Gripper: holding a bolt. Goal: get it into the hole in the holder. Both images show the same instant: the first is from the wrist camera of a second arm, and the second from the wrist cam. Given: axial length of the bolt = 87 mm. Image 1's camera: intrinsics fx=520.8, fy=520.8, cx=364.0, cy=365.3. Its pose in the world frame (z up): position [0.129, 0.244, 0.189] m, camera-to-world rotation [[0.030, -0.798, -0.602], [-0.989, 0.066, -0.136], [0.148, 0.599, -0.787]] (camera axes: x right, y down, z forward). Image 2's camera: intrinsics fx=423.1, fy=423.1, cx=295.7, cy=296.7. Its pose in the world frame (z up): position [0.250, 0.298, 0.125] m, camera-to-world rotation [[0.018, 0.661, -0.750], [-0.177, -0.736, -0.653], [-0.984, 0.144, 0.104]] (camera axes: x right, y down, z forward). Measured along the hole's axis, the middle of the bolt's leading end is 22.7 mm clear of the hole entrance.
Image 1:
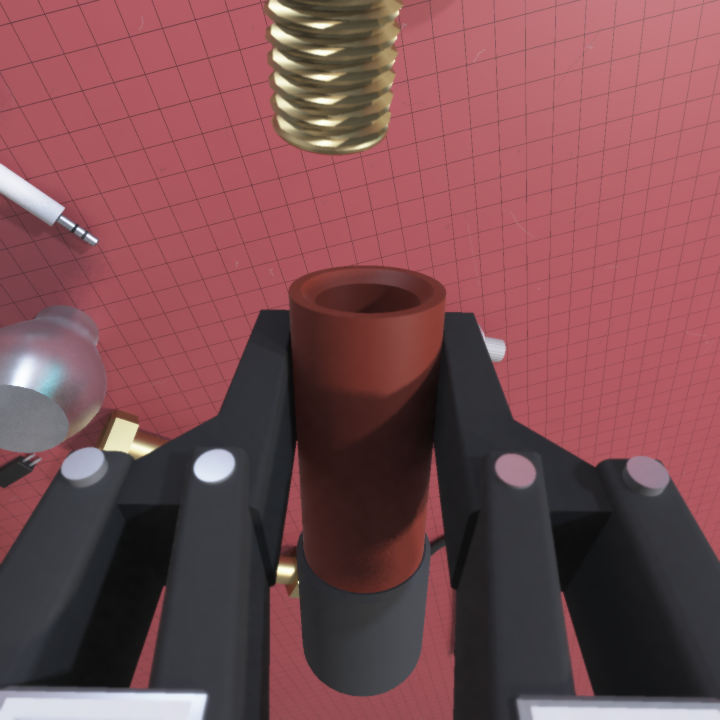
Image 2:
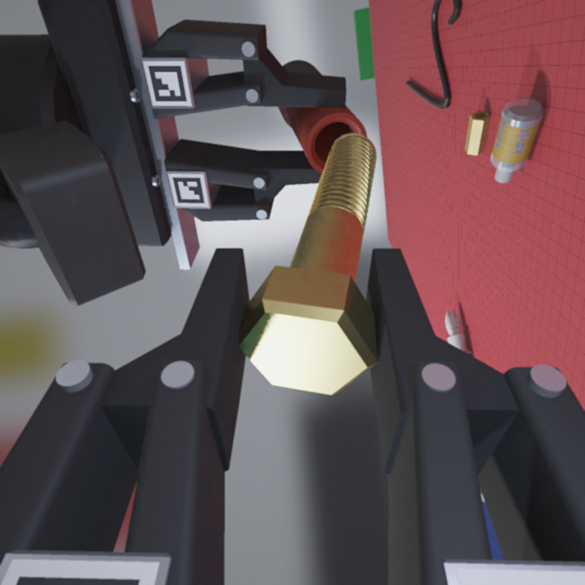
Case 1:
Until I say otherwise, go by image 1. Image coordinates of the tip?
(331, 127)
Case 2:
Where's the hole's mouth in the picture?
(367, 288)
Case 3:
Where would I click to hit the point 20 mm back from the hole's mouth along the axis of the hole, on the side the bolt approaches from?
(369, 149)
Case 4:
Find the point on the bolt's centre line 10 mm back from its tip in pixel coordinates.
(332, 45)
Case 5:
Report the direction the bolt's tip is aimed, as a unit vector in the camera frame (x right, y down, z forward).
[-0.07, 0.64, 0.77]
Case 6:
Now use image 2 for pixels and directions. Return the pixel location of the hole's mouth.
(336, 145)
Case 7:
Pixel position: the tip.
(353, 155)
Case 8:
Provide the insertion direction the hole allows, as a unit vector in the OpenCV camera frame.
[-0.18, -0.63, 0.75]
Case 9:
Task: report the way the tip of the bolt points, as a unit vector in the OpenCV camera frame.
[0.21, -0.68, 0.70]
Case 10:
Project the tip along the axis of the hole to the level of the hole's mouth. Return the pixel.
(336, 132)
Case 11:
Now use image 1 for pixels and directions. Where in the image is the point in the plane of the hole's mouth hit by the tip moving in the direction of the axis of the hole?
(333, 288)
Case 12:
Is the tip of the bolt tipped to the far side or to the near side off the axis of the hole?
Far side
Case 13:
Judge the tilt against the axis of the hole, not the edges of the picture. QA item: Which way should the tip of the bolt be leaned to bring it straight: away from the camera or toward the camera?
The tip should be leaned 23° toward the camera.
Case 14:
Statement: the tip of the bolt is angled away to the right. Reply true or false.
false
